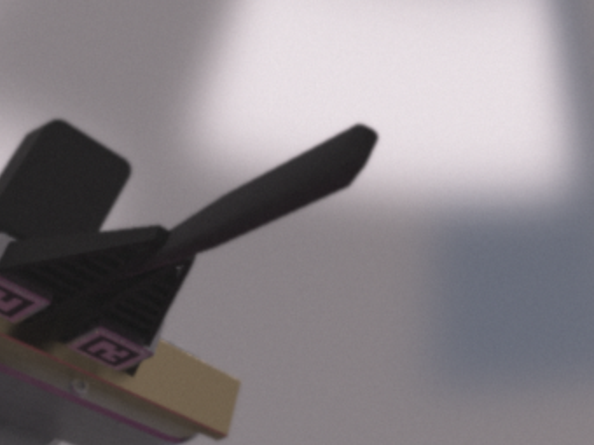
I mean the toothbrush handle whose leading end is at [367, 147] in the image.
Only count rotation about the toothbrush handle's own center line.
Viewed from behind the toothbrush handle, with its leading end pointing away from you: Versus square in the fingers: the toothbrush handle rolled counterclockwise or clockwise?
counterclockwise
